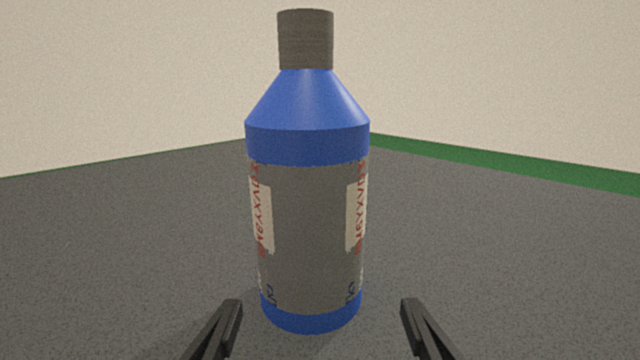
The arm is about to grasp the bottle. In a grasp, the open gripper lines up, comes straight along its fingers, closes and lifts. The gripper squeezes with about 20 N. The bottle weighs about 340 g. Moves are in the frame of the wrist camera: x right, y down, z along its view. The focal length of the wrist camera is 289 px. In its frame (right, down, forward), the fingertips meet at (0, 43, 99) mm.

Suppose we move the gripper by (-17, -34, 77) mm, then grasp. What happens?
A finger hits the bottle on the way in.

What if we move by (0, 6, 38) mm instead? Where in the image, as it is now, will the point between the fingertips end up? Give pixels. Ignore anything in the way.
(320, 284)

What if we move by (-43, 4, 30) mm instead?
(226, 285)
